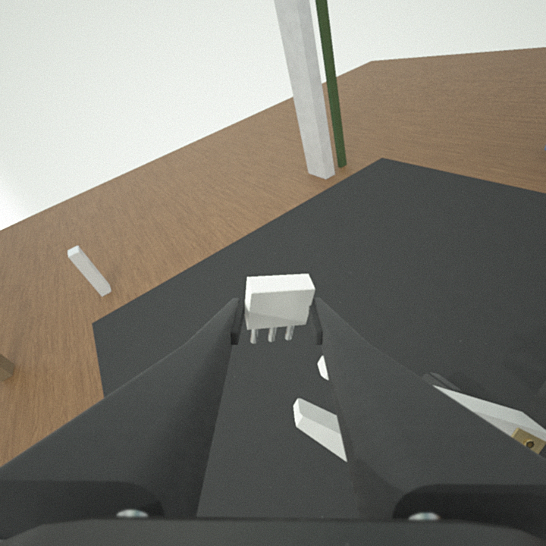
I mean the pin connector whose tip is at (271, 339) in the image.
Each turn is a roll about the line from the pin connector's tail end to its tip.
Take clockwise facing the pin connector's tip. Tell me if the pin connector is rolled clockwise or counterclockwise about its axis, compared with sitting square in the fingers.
Clockwise
